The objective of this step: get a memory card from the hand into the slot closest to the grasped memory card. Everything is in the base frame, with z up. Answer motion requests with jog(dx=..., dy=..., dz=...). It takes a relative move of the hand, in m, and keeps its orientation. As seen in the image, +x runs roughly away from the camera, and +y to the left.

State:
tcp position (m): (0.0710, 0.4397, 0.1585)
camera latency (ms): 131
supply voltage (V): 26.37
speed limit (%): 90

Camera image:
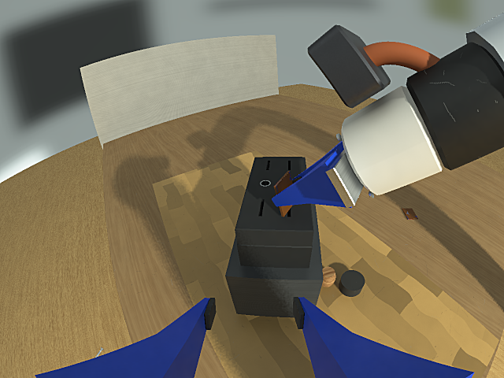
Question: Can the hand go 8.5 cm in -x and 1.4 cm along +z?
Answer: jog(dx=-0.0850, dy=0.0000, dz=0.0140)
